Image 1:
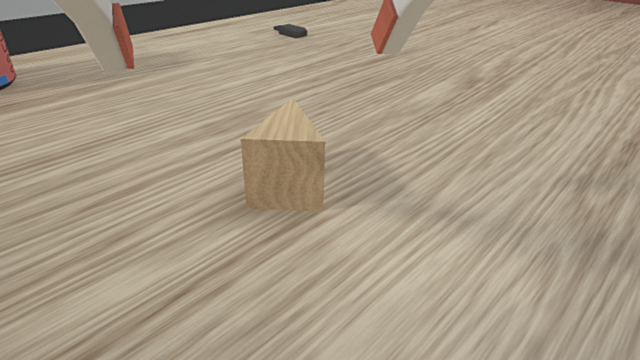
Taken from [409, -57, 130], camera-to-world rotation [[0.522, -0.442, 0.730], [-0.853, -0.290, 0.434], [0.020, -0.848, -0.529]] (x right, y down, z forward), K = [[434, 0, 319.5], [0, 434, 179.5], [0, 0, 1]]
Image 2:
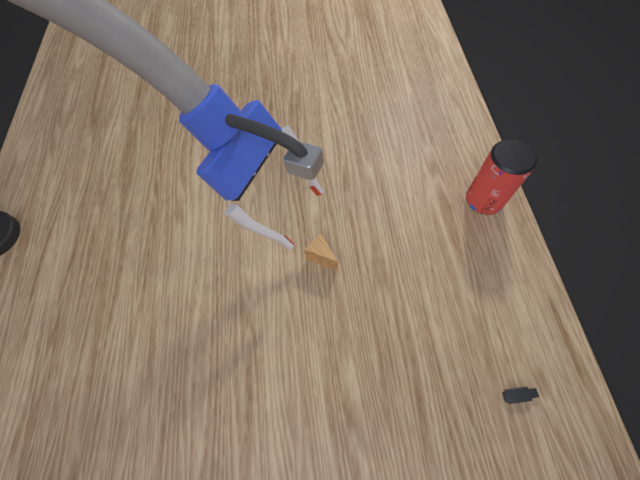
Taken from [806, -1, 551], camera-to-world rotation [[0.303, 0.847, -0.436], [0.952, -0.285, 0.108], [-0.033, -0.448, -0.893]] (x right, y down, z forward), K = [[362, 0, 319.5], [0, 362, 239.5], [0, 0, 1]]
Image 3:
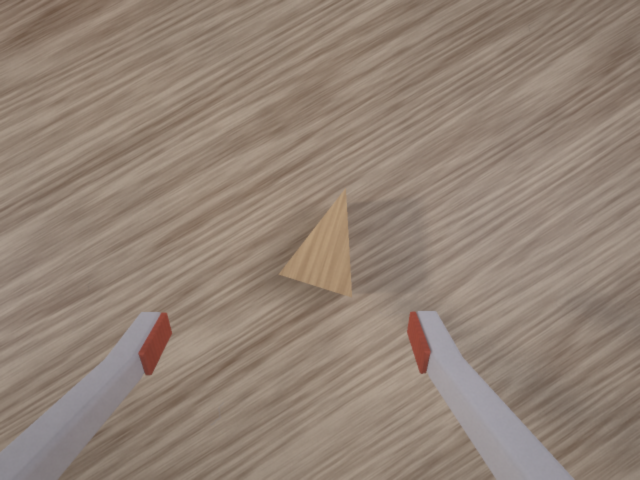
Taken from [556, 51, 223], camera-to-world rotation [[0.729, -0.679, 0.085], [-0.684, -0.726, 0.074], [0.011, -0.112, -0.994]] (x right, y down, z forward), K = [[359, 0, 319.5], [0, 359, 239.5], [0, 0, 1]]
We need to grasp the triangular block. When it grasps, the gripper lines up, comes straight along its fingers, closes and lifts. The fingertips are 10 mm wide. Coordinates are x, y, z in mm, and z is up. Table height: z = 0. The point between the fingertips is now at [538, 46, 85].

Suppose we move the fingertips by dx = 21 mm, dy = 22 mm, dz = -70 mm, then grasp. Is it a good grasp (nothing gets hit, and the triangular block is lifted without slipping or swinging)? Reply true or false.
true
